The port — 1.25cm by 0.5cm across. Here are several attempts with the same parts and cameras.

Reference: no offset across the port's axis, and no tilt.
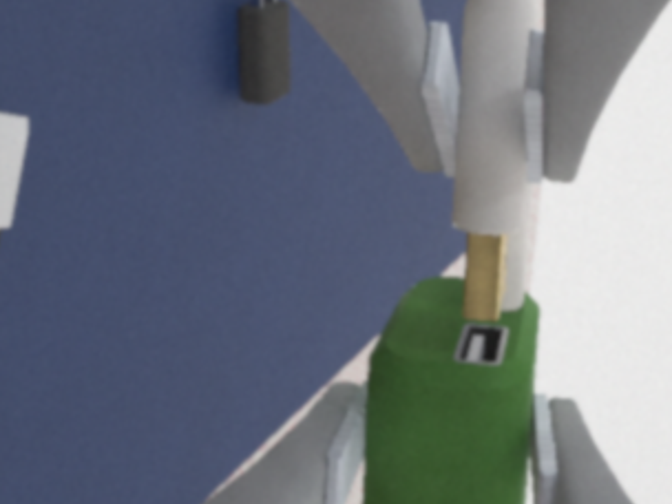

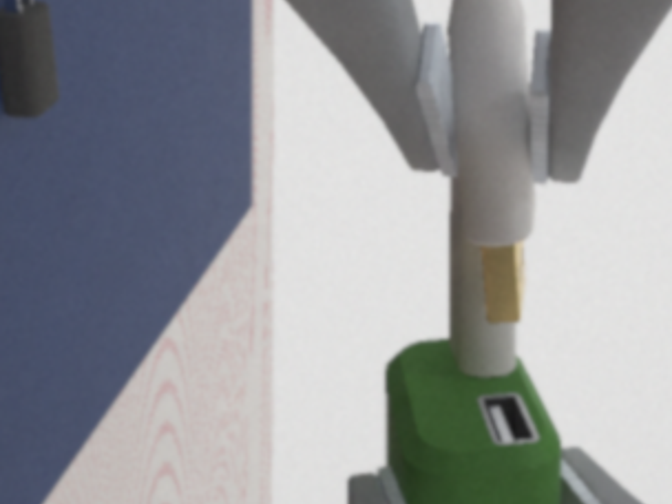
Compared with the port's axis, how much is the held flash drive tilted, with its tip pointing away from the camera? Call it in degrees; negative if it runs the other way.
5
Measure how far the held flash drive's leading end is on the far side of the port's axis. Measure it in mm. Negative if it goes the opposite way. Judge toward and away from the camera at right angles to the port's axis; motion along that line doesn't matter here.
1.5
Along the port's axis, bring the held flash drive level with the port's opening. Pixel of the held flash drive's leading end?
(505, 412)

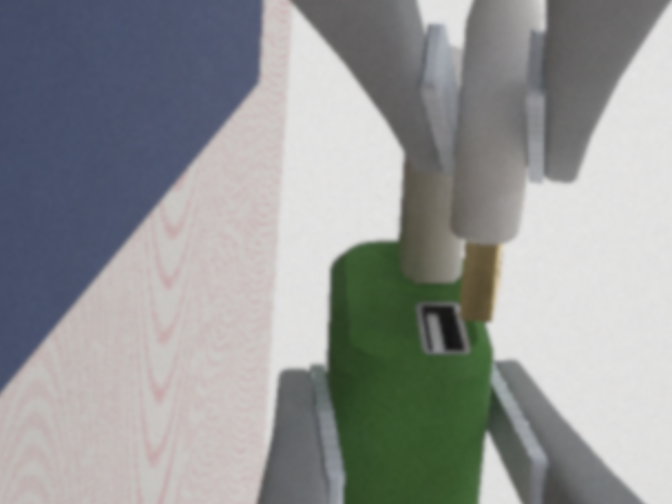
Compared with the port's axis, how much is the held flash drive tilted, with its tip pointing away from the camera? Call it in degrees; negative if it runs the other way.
-1
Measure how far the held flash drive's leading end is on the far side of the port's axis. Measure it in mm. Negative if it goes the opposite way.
0.8
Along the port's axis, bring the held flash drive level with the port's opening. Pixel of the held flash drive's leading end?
(477, 327)
